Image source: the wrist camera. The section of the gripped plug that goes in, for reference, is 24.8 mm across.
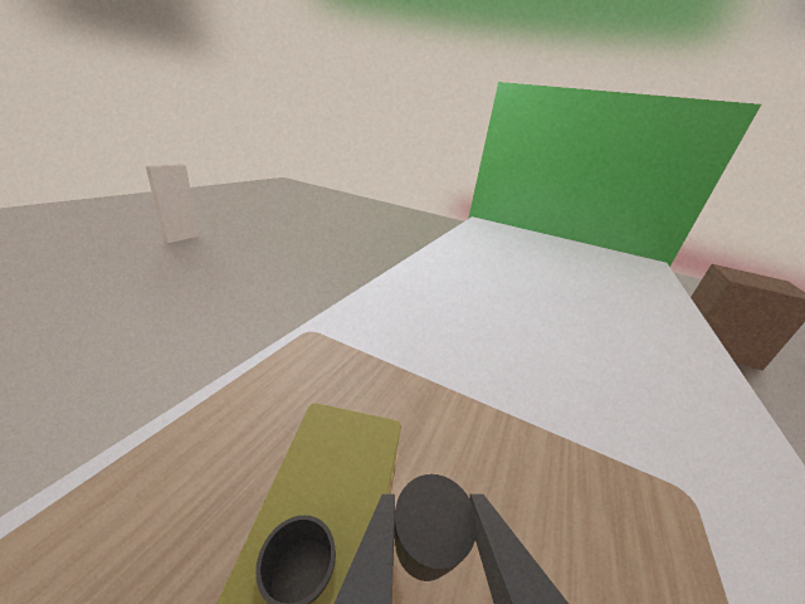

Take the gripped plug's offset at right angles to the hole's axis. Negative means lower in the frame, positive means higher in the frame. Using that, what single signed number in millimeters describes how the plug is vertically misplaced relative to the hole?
+2.8 mm
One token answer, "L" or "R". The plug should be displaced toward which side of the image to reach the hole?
L
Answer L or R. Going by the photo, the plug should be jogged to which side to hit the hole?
L
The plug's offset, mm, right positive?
47.1 mm
